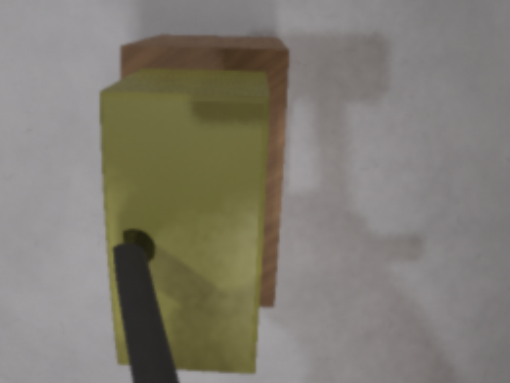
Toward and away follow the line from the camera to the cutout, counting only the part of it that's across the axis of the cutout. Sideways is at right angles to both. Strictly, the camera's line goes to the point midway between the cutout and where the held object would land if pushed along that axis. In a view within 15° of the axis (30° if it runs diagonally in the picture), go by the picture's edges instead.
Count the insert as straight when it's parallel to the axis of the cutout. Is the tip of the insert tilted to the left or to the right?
The tip is tilted to the left.
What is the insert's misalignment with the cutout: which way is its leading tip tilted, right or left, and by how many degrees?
Left, 20 degrees
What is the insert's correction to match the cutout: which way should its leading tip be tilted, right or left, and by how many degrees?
Right, 20 degrees
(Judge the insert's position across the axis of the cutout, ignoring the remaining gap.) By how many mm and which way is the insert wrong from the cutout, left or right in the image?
1.0 mm left
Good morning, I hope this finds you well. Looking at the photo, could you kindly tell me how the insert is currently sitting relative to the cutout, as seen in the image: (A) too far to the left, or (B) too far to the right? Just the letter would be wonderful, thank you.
A
